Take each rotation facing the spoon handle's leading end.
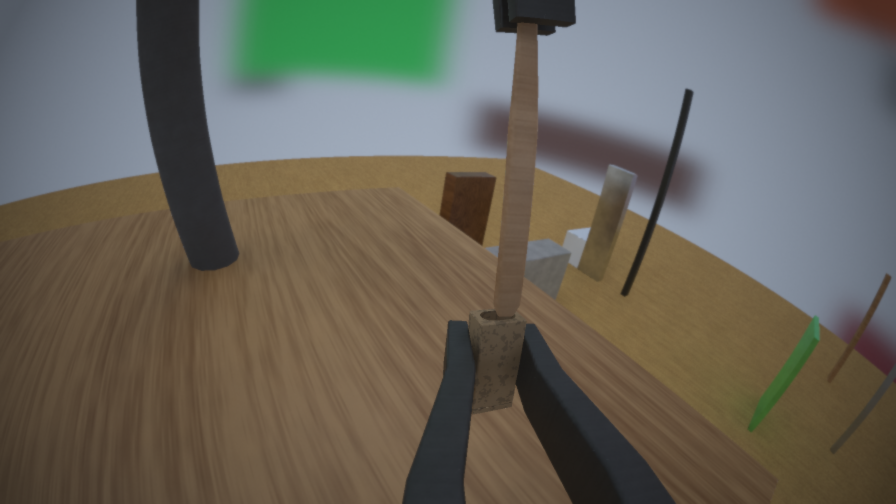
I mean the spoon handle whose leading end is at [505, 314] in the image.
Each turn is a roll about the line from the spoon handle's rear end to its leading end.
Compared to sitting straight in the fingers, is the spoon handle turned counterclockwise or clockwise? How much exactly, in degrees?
Counterclockwise, 0.4°
